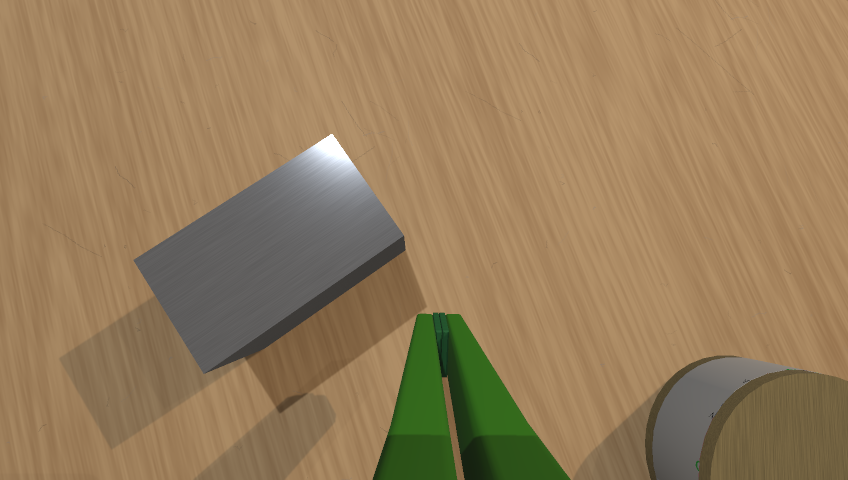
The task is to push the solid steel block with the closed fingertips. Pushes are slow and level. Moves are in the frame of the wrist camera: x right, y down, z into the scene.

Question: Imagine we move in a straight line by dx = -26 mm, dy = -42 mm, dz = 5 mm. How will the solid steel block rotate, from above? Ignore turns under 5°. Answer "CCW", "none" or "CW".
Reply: CCW

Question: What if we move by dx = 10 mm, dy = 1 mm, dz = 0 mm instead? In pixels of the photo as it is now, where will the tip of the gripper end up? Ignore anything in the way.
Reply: [465, 335]
